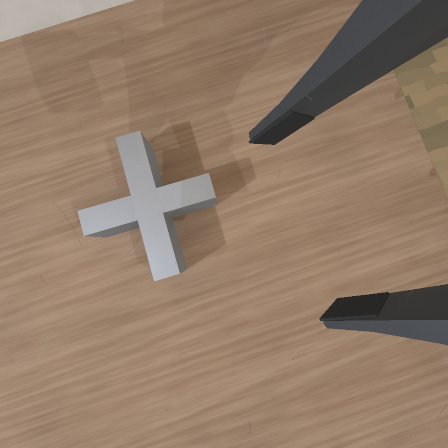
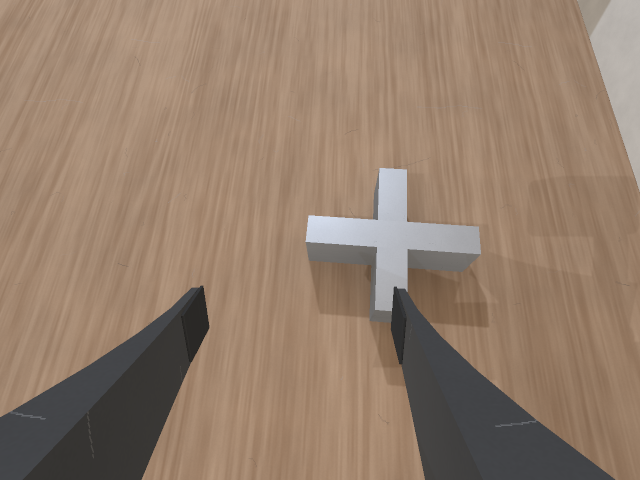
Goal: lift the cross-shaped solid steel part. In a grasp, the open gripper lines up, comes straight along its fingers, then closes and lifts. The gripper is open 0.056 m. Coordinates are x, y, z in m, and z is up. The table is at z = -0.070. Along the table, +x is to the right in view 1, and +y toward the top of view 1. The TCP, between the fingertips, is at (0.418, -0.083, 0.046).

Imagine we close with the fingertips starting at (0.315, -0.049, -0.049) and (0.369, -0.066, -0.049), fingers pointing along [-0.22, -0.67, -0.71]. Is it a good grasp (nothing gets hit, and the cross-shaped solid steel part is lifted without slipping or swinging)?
No.
